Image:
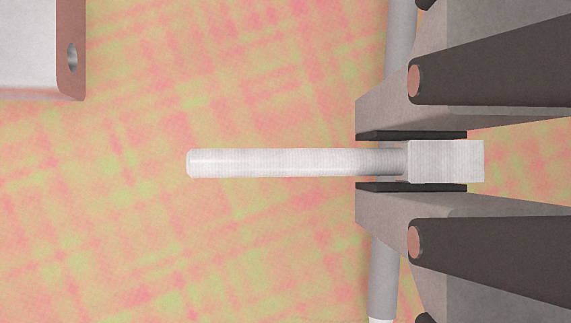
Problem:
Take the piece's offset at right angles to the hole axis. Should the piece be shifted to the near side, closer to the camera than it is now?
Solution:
No

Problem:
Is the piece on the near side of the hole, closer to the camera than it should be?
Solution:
Yes

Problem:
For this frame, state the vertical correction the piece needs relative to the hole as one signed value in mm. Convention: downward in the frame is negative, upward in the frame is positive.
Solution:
+22.7 mm

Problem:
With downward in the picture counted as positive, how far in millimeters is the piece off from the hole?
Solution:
+22.7 mm

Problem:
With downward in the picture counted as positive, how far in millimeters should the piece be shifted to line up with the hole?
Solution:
-22.7 mm
